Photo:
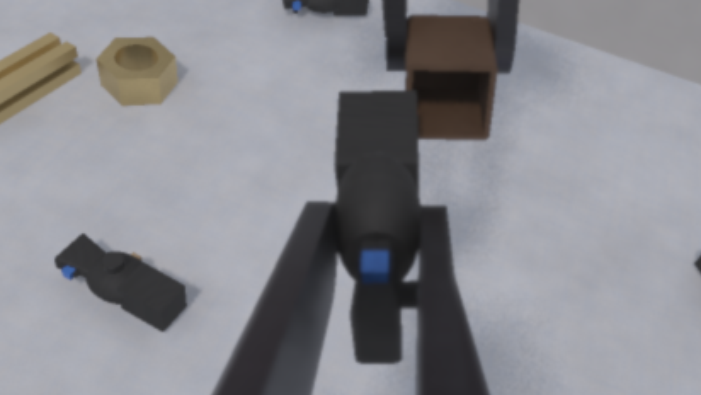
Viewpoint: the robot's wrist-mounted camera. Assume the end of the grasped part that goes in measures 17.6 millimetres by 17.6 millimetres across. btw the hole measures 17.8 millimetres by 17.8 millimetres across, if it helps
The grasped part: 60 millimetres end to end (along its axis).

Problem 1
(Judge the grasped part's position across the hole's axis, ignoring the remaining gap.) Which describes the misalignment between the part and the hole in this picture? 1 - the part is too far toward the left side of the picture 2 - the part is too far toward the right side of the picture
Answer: 1

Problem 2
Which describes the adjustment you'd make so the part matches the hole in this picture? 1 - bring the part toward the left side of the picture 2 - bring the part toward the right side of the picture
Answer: 2

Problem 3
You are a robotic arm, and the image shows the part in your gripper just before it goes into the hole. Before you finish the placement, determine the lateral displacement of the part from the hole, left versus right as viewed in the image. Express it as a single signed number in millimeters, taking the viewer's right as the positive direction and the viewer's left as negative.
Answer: -16.6 mm

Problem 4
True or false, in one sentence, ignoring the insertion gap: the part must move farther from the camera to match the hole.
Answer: False, it must not move farther from the camera.

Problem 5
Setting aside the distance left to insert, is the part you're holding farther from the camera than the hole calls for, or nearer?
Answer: Farther

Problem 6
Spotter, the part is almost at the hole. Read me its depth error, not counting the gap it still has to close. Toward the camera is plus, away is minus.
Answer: -3.0 mm

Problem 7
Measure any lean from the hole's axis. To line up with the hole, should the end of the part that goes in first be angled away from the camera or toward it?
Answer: away

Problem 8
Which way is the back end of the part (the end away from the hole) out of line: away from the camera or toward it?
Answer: Away from the camera

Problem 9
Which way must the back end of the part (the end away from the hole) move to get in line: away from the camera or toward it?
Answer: Toward it
